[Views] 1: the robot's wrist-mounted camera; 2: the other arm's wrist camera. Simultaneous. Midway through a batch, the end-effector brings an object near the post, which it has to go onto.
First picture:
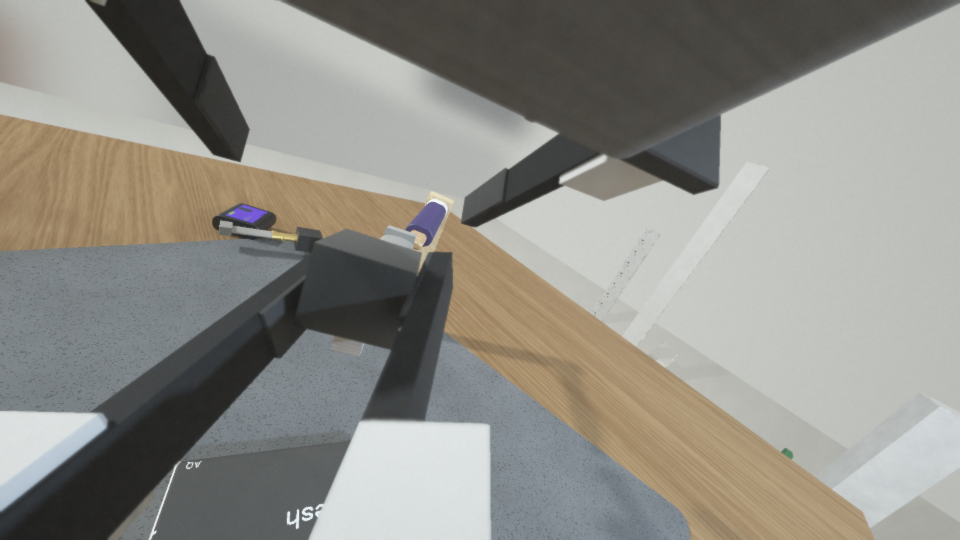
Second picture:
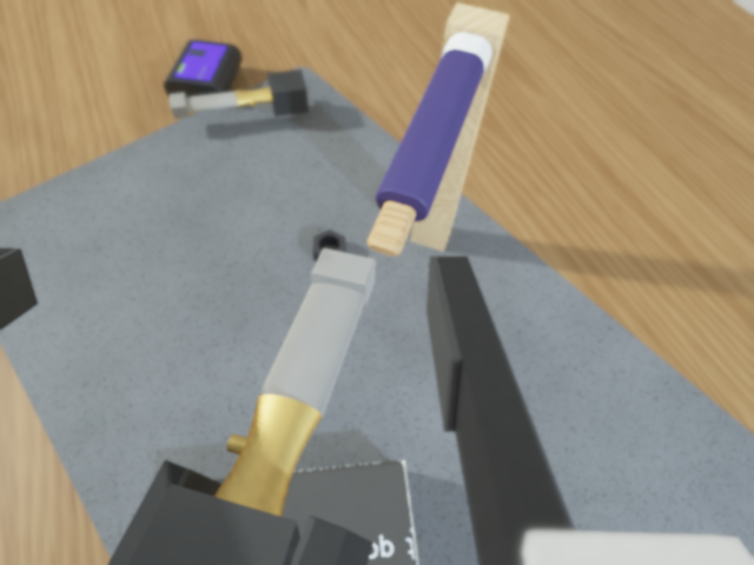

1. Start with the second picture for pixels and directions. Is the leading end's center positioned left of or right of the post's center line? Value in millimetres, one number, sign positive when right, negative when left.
-6.7
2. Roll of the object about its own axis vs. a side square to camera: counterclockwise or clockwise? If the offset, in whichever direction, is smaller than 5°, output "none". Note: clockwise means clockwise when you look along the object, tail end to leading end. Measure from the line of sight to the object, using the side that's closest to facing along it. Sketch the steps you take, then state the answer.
Across its leading end, its midline runs from [323, 260] to [375, 271]
Square to the camera, that would run from [324, 255] to [374, 276]
So it's rolled about 15° counterclockwise
Answer: Counterclockwise
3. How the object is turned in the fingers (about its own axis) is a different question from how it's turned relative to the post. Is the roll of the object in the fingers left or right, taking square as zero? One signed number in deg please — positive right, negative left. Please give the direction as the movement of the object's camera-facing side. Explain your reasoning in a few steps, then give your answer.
Across its leading end, its midline runs from [323, 260] to [375, 271]
Square in the fingers, that would run from [325, 266] to [374, 265]
So it's rolled about 19° right
Answer: 19
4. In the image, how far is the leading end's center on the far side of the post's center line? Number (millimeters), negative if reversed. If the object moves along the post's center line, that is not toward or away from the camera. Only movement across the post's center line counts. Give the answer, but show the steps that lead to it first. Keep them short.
The second picture: leading end at [349, 265], post at [382, 250]
The first picture: leading end at [400, 238], post at [412, 244]
Let g be the gap along the axis, d the offset away from the second picture's camera, and s the offset to the right in the second picture
s ≈ -6.7 mm
In the second picture it looks 7.4 mm out along the axis: 0.82 g + 0.57 d + 0.02 s = 7.4
In the first picture it looks 0.9 mm out along the axis: 0.36 g + 0.93 d - 0.01 s = 0.9
Solving: g = 11.7 mm, d = -3.6 mm
Answer: -3.6
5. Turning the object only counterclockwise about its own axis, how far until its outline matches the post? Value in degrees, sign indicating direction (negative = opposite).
-3
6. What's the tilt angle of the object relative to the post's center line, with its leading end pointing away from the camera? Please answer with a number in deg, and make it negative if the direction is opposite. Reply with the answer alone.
11
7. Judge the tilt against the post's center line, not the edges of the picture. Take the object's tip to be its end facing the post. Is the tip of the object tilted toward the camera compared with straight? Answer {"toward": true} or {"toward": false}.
{"toward": false}
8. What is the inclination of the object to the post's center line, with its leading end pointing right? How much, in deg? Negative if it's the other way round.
-2
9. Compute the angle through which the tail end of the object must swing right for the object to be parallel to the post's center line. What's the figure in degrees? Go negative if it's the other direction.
-2
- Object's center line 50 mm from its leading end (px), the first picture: [385, 259]
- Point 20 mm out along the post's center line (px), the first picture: [404, 256]
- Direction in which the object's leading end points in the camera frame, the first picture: [-0.14, -0.24, 0.96]
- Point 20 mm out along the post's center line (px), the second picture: [358, 306]
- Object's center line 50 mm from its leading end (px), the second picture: [279, 431]
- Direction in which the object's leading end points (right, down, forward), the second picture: [0.25, -0.70, 0.66]
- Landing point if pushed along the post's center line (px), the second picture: [364, 234]
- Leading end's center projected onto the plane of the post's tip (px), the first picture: [405, 232]
